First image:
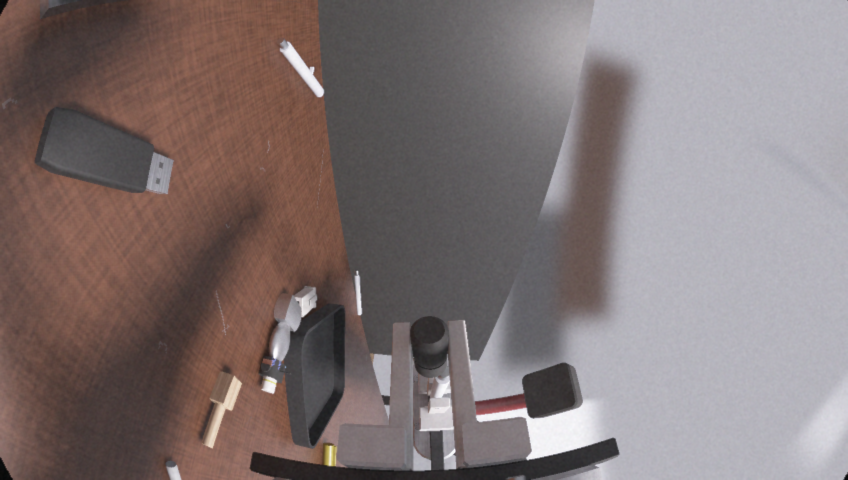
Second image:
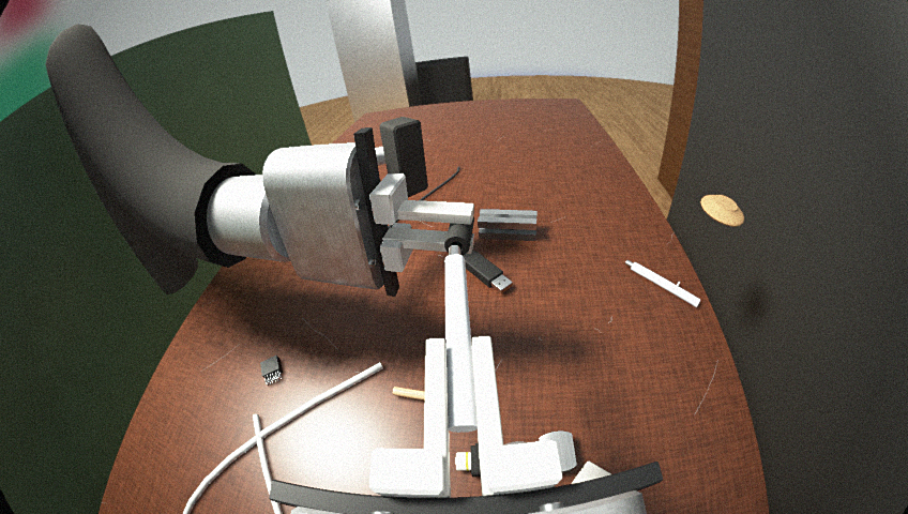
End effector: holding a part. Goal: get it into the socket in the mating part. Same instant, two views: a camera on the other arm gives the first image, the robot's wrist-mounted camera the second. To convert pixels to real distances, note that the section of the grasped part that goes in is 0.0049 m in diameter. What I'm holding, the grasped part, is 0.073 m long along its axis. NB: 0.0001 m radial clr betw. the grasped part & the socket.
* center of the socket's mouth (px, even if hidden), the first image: [430, 363]
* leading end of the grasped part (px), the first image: [444, 371]
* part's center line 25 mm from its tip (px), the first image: [440, 383]
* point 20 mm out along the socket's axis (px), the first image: [431, 382]
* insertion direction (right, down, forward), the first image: [-0.02, -0.75, -0.66]
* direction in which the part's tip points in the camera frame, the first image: [0.03, -0.62, -0.78]
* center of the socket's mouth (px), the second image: [456, 246]
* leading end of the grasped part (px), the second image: [454, 249]
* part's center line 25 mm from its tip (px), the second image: [456, 295]
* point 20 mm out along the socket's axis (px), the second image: [449, 276]
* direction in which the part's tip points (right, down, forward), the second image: [-0.04, -0.65, 0.76]
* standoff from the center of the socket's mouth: 0.009 m
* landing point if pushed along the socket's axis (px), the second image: [457, 237]
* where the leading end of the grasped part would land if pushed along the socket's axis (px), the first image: [445, 361]
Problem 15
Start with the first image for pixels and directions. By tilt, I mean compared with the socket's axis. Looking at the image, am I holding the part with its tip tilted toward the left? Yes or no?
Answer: No
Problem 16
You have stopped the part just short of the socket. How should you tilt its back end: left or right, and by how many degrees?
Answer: Right, 3.1°
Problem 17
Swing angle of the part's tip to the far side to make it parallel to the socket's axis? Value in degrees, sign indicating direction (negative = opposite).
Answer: 9.6
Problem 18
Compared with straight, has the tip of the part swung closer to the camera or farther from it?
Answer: closer
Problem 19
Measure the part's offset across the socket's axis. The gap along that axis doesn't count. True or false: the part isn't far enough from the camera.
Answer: False
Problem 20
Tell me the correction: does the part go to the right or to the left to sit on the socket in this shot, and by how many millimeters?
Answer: To the left, 5 millimeters
